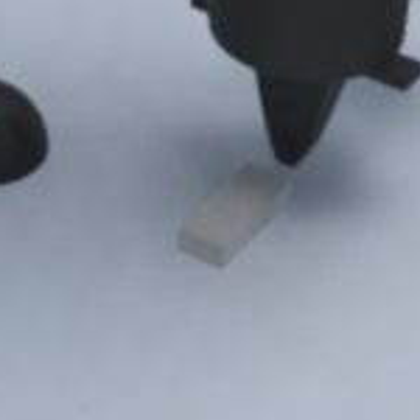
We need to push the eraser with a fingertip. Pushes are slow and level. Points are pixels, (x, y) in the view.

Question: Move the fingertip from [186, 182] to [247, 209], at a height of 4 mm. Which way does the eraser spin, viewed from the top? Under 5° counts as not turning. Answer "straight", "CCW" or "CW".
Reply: CW
